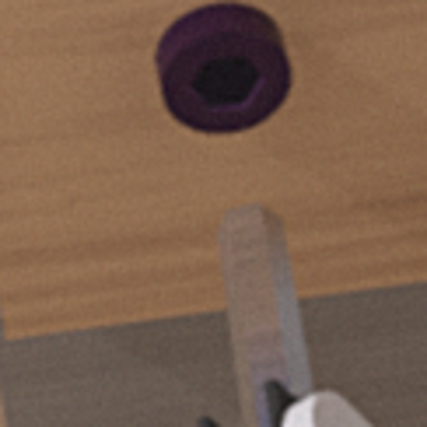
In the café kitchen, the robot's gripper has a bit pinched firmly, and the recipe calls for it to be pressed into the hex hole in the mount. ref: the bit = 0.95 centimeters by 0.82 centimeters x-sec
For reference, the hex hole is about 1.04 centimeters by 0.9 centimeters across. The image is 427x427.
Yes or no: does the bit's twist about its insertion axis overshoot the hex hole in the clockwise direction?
No

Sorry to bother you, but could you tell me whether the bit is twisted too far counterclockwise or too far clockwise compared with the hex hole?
Counterclockwise

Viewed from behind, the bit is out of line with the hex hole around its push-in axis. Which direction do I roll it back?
Clockwise

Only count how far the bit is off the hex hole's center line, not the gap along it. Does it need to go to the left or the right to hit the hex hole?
right

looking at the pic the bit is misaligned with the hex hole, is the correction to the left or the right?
to the right

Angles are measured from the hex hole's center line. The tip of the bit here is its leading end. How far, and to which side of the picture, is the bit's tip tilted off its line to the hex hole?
3° to the right

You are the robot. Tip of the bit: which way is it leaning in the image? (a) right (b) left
a

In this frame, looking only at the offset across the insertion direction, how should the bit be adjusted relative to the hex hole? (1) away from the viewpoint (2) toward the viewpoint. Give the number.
2
